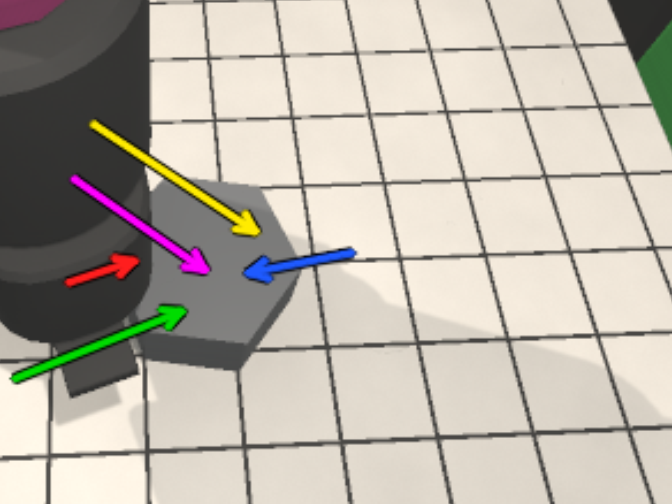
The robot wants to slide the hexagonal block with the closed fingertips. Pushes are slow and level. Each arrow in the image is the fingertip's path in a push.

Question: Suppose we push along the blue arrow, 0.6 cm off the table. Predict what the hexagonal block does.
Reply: It slides along with almost no turn.
